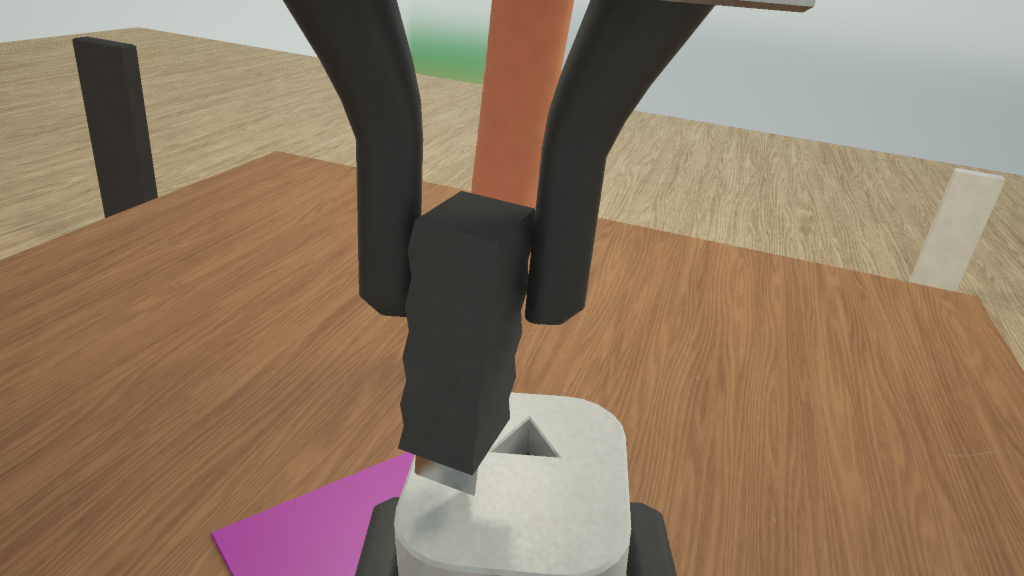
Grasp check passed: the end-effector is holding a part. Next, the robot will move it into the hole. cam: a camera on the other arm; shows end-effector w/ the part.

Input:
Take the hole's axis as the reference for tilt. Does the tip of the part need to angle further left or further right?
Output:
Further right

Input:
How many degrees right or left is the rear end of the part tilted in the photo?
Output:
6° right.

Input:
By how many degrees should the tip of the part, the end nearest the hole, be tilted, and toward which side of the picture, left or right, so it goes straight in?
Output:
6° to the right

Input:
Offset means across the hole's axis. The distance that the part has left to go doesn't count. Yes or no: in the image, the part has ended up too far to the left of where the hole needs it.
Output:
Yes

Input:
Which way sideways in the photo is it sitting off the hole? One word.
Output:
left

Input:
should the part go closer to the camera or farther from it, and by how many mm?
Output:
farther from the camera, 9.7 mm

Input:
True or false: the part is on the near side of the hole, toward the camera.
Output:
True

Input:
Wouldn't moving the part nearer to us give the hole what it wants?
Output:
No

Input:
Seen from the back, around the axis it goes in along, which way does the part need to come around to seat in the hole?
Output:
Counterclockwise

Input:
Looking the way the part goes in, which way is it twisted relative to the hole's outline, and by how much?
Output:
Clockwise, 15°
